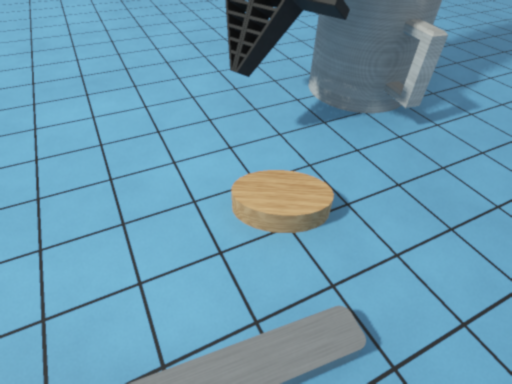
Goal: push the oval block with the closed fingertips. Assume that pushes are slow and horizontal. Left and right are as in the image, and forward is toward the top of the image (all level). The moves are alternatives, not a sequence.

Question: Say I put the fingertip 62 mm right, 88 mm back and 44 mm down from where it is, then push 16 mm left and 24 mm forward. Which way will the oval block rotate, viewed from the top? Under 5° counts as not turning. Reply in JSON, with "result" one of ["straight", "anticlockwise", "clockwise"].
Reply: {"result": "anticlockwise"}

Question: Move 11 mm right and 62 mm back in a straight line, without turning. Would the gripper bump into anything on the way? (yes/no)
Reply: no

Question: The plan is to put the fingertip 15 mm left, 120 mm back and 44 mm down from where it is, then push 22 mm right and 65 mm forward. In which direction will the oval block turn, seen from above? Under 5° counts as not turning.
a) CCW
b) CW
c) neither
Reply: b
